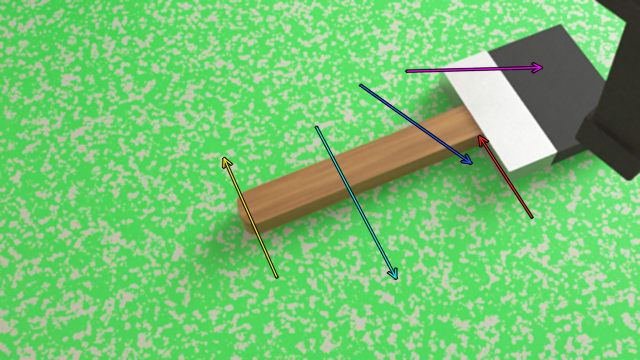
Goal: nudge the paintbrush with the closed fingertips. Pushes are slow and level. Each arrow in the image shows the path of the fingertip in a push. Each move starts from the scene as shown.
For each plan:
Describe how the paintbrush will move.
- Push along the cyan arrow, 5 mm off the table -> It slides, and turns counterclockwise by about 40° (seen from above).
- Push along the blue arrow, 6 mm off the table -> It slides, and turns counterclockwise by about 30° (seen from above).
